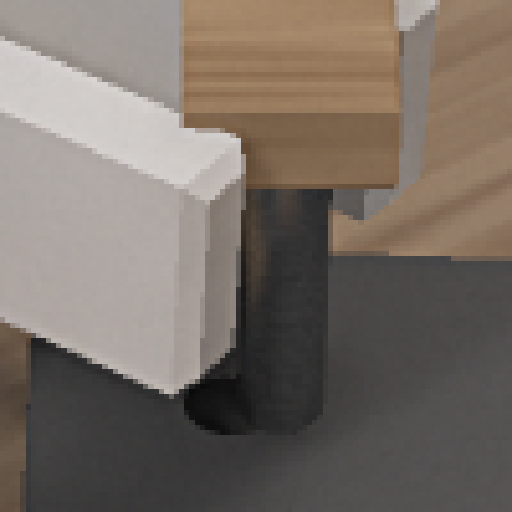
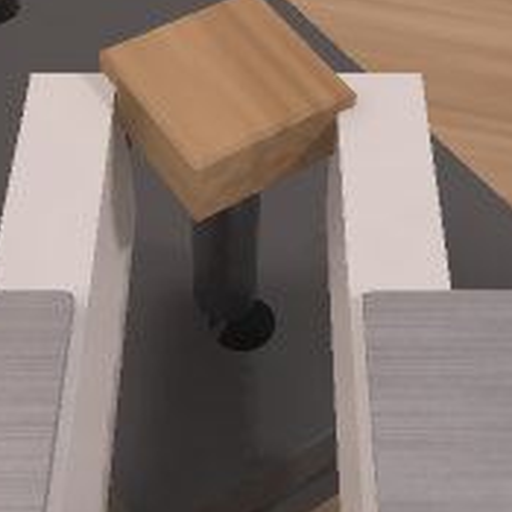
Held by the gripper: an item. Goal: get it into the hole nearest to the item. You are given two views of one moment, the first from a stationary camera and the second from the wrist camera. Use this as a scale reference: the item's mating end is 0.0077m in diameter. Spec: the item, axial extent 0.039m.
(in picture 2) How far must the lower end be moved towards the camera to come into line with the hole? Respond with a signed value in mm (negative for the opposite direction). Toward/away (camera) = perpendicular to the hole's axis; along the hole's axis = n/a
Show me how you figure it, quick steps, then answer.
Picture 2: lower end at (225, 295), hole at (242, 323)
Picture 1: lower end at (279, 407), hole at (229, 406)
Let g be the gap along the axis, d the offset away from picture 2's camera, and s the offset to the right in picture 2
s ≈ -2.0 mm
In picture 2 it looks 3.4 mm out along the axis: 0.57 g + 0.82 d + 0.01 s = 3.4
In picture 1 it looks 0.2 mm out along the axis: 0.77 g - 0.3 d - 0.56 s = 0.2
Solving: g = 0.3 mm, d = 3.9 mm
Answer: 3.9

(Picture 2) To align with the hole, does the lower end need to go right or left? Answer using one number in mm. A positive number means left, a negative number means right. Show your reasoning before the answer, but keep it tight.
Lower end at (225, 295), hole at (242, 323)
Gap along the axis ≈ 0.3 mm
Pushed straight in, it lands at (225, 297)
Its miss has a component of 16.8 px left
Scale that way ≈ 8.19 px/mm
Offset = 16.8 / 8.19 = 2.1 mm
Answer: -2.1

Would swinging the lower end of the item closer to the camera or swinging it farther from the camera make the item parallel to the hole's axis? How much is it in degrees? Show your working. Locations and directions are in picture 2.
Lower end at (225, 295)
30 mm back along its center line: (225, 131)
If it were straight, that would be at (217, 122)
The difference has a component of 8.4 px closer to the camera
At about 6.95 px/mm, that's 8.4 / 6.95 = 1.2 mm
Its top leans asin(1.2 / 30) = 2° that way, so its lower end points farther from the camera
Answer: 2° closer
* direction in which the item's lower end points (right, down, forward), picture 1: [0.01, 0.71, 0.71]
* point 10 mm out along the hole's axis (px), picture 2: (241, 273)
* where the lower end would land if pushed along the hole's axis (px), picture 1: (279, 410)
